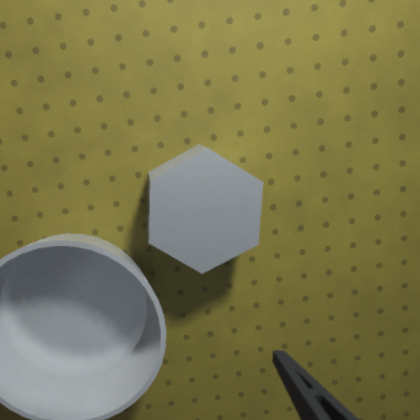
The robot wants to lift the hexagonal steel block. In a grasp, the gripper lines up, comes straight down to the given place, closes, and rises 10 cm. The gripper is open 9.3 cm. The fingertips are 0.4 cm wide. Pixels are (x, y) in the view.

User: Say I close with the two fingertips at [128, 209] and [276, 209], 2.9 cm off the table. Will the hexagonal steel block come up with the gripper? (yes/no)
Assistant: yes
